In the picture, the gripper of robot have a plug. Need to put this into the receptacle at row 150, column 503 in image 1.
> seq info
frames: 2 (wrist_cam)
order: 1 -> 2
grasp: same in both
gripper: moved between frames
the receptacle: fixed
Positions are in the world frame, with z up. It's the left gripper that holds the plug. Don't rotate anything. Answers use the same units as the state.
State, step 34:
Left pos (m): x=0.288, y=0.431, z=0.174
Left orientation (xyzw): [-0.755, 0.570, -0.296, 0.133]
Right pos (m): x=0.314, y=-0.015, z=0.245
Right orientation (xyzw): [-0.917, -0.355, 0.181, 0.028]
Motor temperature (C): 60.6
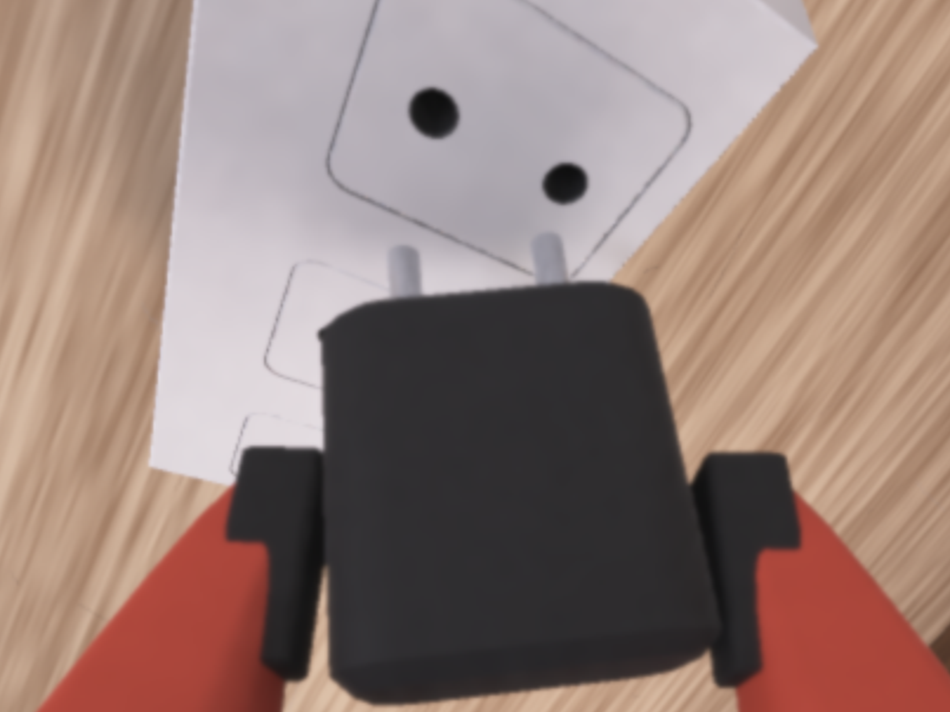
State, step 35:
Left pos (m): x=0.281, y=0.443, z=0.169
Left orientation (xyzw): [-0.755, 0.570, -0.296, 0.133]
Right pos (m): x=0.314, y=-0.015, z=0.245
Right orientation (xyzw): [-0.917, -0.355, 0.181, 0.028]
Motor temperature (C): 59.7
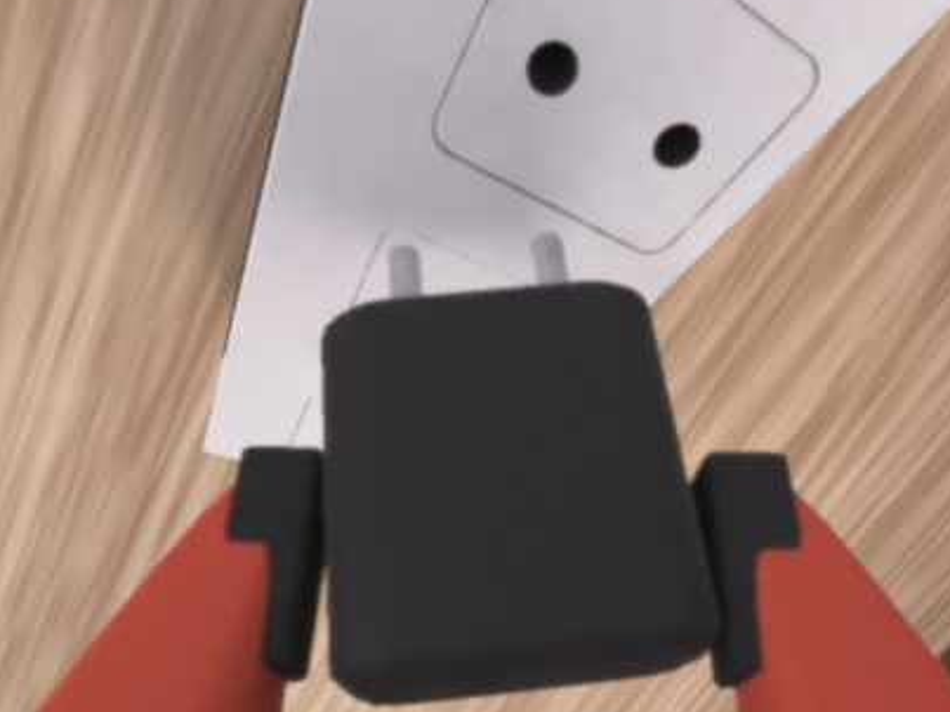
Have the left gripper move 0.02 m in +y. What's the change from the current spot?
x=0.000, y=0.020, z=0.000
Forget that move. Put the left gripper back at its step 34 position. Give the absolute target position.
x=0.288, y=0.431, z=0.174
